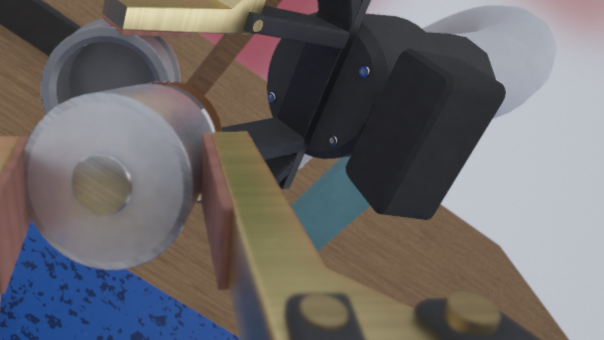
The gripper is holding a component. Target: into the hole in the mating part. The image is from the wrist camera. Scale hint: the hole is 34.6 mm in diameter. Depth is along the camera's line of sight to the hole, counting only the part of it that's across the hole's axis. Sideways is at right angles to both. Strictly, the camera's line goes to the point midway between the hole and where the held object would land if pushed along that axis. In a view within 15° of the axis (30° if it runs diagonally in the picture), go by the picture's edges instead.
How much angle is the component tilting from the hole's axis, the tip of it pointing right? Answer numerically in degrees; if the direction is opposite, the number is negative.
10

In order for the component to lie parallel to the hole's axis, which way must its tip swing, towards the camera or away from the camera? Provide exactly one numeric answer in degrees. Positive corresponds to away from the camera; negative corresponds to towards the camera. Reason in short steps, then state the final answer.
If it were straight, the component would be seen about 17° from end-on
It's seen about 14° from end-on
Its tail end leans 17 - 14 = 3° towards the camera, so its tip points away from the camera
Answer: -3

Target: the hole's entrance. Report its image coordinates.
(104, 94)

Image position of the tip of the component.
(166, 136)

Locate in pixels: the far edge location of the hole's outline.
(82, 136)

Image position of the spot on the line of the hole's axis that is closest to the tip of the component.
(92, 107)

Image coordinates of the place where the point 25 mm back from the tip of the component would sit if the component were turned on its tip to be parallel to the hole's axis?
(159, 164)

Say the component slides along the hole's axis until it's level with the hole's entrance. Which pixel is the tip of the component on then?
(171, 119)
